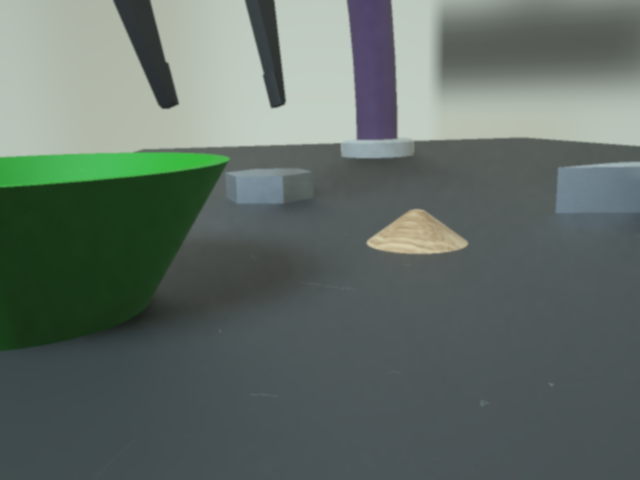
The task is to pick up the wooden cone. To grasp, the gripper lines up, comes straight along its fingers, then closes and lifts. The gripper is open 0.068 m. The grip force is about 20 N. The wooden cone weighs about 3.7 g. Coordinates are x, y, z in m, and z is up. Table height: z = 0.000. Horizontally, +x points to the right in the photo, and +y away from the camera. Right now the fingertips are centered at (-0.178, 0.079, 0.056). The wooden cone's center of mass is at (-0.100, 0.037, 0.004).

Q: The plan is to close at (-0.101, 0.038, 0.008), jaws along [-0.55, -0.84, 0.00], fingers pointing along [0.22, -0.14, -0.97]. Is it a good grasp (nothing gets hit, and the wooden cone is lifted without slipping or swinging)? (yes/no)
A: no
